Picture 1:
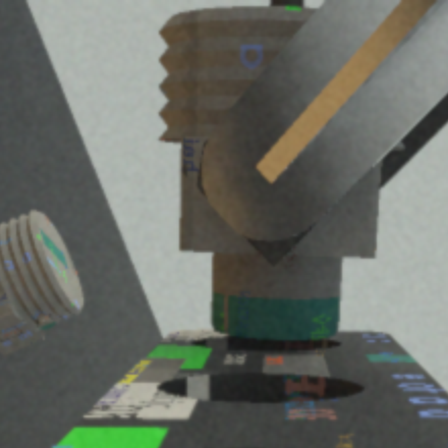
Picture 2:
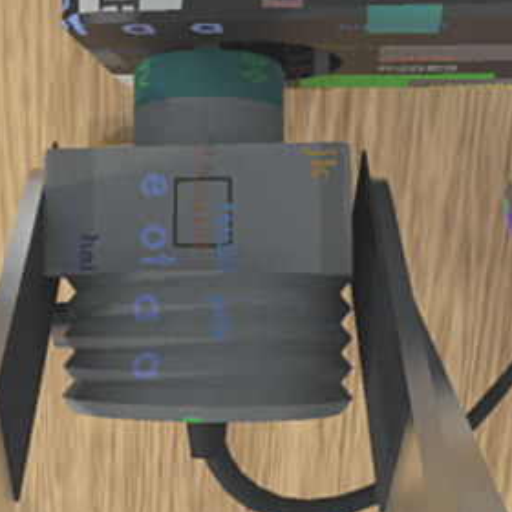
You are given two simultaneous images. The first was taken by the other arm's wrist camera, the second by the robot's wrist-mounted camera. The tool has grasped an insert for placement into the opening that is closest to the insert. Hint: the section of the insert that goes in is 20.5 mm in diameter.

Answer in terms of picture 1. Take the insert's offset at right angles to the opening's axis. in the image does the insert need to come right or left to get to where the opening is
left

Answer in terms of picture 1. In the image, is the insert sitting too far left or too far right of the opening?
Right

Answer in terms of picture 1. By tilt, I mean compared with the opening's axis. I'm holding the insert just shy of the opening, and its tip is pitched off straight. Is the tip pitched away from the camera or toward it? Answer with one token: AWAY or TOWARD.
AWAY

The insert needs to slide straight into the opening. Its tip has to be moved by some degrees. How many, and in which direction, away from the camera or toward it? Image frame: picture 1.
1.6 degrees, toward the camera.

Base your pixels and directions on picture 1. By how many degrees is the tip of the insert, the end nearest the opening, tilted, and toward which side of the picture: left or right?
1.6° to the left

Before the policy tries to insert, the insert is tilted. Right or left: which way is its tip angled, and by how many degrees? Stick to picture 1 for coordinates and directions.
Left, 1.6 degrees

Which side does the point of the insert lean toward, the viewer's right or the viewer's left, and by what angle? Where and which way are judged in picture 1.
The viewer's left, 1.6°

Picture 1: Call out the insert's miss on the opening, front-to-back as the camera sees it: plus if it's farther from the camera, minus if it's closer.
+6.2 mm
